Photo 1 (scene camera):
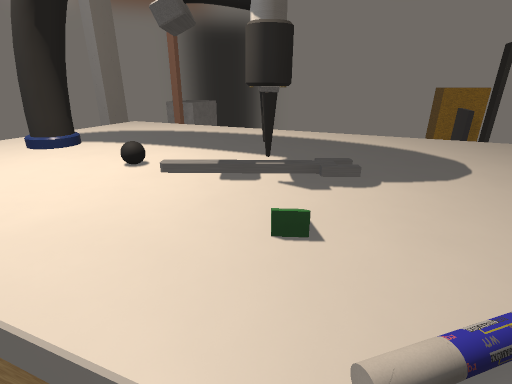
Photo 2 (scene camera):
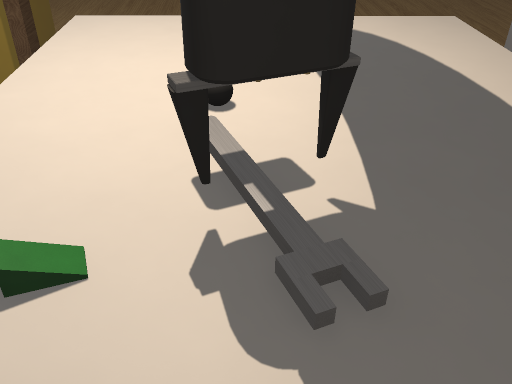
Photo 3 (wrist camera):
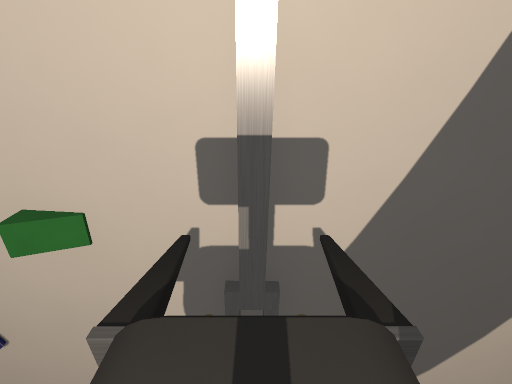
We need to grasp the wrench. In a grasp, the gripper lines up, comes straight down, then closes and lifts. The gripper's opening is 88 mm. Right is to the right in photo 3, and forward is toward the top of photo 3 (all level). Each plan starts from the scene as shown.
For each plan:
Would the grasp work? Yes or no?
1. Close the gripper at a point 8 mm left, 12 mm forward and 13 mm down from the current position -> No
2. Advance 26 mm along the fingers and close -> Yes
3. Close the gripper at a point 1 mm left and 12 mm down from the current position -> No
